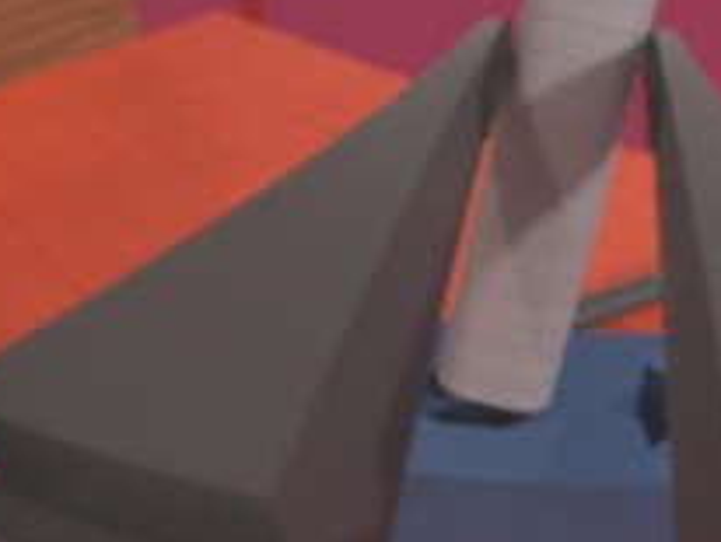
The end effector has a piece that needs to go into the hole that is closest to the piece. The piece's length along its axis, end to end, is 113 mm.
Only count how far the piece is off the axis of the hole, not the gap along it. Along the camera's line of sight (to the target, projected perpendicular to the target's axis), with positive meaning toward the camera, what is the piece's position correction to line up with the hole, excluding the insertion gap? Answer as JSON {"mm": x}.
{"mm": -1.8}

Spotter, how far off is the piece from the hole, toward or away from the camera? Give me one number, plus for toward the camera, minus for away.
+1.8 mm

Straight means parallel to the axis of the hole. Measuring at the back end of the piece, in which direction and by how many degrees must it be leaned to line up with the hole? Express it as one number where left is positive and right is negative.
+13.2°

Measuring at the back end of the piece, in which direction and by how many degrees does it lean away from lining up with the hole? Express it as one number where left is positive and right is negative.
-13.2°

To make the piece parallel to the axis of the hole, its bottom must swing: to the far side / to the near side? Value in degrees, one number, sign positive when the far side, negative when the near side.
+15.1

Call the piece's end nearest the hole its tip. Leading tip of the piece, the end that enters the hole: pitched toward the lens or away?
Toward the lens

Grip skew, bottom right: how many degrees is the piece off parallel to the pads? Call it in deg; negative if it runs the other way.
-10.7

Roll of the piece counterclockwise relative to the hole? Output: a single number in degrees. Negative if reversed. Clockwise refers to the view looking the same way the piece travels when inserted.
-1.4

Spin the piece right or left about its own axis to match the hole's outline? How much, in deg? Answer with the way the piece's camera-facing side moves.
1.4 deg right

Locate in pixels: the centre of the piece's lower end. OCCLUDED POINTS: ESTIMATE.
(494, 387)

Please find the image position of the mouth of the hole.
(475, 395)

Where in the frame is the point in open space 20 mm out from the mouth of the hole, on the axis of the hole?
(472, 327)
